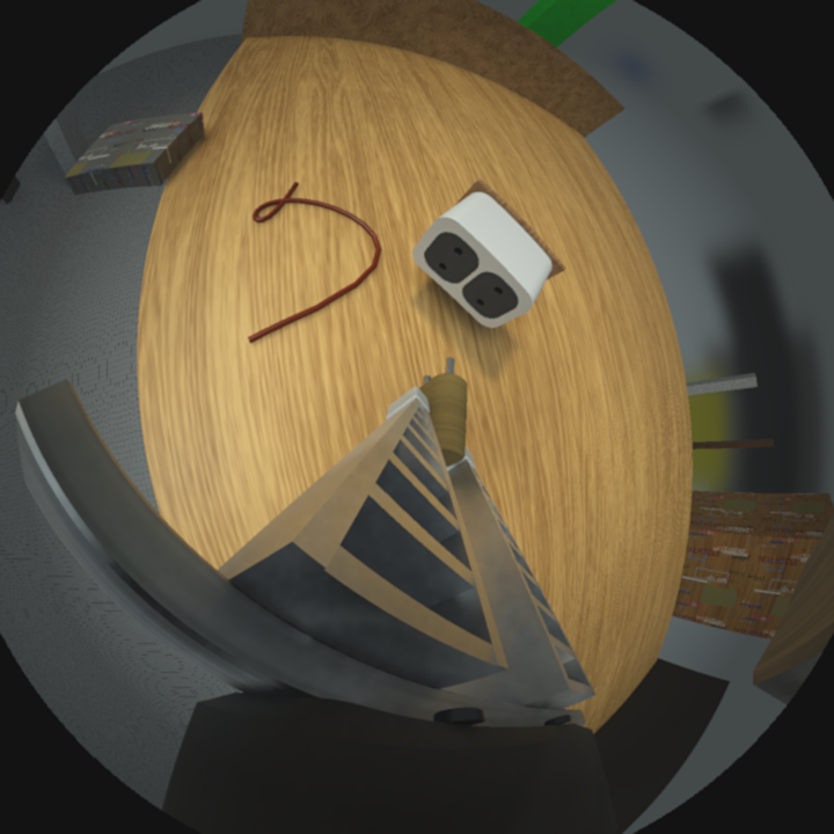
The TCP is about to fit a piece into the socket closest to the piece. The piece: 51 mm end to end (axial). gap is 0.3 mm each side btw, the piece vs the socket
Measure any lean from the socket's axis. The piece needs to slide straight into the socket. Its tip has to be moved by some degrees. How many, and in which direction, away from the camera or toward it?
16 degrees, toward the camera.
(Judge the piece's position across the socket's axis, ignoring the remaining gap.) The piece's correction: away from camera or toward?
Away from the camera.
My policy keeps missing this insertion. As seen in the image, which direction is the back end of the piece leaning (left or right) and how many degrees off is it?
Right, 22 degrees
